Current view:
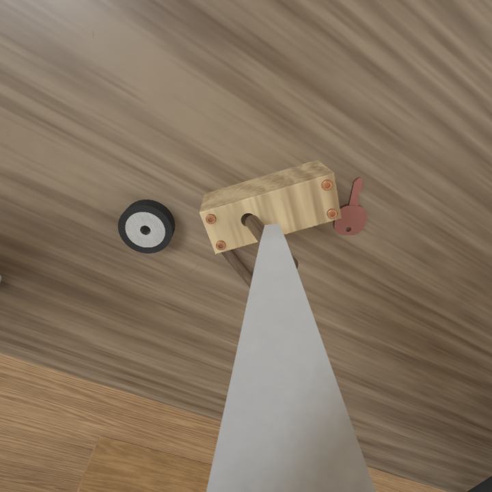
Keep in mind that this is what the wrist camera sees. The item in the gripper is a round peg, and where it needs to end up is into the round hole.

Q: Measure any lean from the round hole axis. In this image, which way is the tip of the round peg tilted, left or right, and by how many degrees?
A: Left, 11 degrees
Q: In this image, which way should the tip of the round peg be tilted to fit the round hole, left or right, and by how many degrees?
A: Right, 11 degrees
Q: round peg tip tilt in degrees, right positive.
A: -11
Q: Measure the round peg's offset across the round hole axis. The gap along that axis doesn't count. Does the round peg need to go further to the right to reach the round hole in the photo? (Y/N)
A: N
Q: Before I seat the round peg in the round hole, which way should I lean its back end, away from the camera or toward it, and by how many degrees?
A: Away from the camera, by 4 degrees.
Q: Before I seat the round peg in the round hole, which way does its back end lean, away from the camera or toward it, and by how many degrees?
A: Toward the camera, by 4 degrees.
